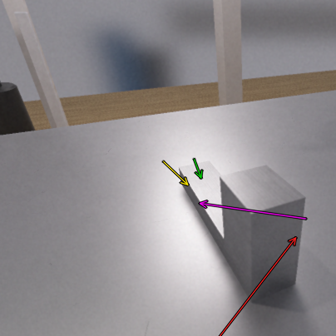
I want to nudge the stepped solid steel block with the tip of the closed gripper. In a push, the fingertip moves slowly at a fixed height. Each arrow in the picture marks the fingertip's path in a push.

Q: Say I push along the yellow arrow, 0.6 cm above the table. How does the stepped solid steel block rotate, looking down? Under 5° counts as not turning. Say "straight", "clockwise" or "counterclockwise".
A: straight
